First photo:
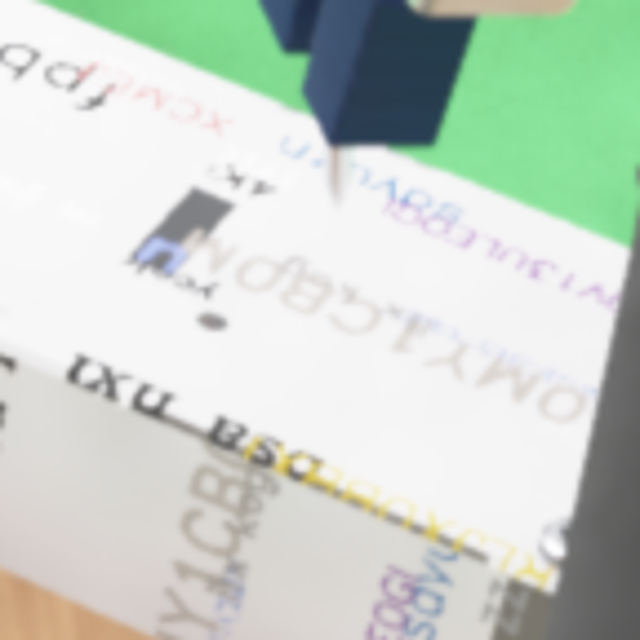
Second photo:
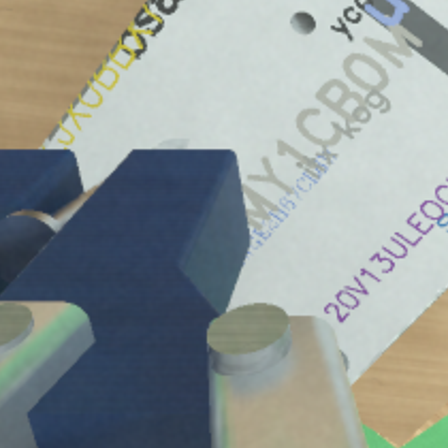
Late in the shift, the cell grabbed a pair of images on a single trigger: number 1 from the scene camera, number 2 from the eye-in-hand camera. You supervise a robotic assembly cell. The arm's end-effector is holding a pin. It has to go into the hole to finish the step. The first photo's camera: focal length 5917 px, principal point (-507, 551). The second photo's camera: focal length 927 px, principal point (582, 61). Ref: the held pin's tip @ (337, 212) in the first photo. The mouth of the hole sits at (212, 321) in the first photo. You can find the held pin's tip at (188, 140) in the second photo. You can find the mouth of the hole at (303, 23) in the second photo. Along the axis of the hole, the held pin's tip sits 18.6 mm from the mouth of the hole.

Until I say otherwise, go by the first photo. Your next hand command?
Tilt the pin's back end 10 degrees right and 5 degrees away from the camera, pivoting on its tip. Move the pin 8.7 mm left and 4.6 mm away from the camera. Then slide it straight in.
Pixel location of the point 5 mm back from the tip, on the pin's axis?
(337, 169)
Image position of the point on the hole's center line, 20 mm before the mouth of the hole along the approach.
(253, 150)
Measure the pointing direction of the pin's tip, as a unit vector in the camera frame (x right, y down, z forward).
[0.08, 0.74, 0.67]
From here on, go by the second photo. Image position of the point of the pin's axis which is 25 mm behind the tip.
(54, 232)
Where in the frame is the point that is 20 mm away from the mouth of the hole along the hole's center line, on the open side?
(248, 94)
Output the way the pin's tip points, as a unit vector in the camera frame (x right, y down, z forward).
[0.01, -0.21, 0.98]
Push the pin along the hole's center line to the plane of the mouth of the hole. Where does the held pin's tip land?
(246, 68)
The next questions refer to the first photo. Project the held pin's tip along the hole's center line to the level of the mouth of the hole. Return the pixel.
(296, 370)
